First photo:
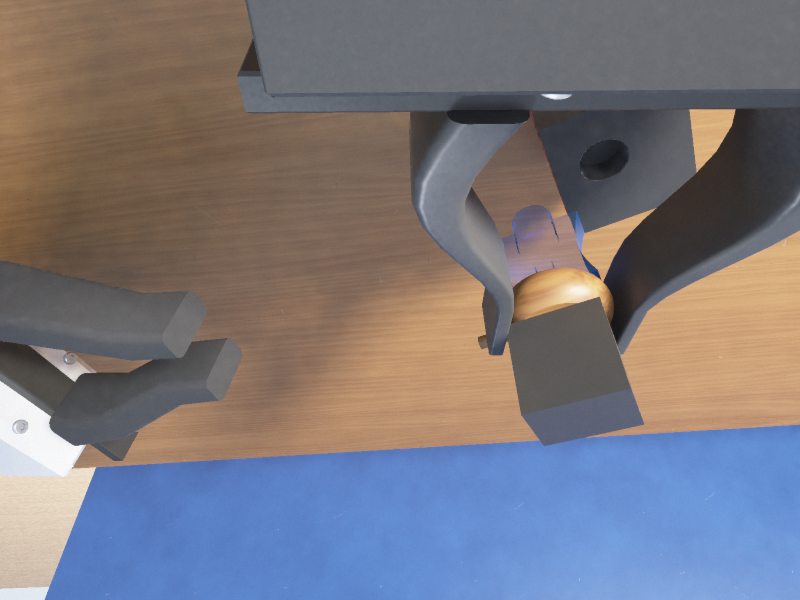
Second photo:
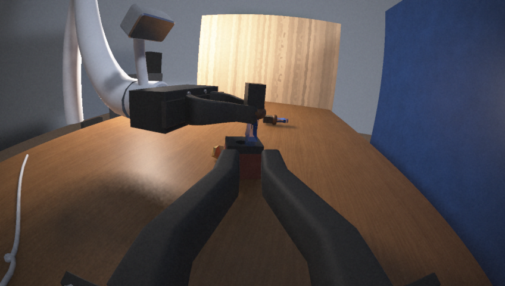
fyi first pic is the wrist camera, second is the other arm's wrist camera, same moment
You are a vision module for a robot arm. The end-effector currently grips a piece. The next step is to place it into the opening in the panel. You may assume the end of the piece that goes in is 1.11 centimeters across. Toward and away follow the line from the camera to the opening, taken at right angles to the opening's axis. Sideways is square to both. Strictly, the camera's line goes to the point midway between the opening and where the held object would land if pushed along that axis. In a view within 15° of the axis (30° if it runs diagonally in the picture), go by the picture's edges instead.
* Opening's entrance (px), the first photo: (604, 161)
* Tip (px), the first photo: (531, 220)
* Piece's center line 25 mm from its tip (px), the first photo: (548, 285)
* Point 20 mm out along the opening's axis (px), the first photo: (625, 209)
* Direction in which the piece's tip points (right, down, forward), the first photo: [-0.01, -0.76, 0.65]
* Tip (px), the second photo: (250, 144)
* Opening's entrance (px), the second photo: (241, 142)
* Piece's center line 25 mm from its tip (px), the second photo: (252, 120)
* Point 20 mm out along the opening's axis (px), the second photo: (242, 125)
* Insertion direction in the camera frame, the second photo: [-0.08, 0.95, 0.31]
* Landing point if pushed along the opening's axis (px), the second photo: (249, 149)
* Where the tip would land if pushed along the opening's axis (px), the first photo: (528, 207)

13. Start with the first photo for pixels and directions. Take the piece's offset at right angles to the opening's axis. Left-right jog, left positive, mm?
-23 mm

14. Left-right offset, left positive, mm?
23 mm

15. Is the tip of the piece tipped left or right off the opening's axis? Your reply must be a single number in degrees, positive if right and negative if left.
0

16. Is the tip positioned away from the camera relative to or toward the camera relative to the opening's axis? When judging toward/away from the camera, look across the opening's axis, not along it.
Away

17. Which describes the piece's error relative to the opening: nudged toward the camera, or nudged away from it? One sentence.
It's nudged away from the camera.

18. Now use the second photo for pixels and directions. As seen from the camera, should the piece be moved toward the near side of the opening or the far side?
far

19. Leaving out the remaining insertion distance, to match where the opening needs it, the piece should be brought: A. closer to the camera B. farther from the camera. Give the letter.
B

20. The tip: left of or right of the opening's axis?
Right

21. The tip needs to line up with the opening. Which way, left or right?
Left
